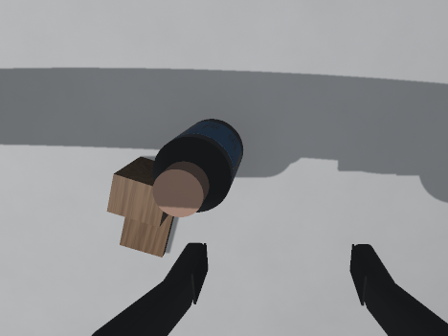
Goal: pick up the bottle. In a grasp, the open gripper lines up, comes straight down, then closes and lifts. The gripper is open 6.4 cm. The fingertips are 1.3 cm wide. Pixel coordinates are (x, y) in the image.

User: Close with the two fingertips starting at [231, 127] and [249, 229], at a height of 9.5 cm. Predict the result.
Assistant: The fingers miss it, and close on air.
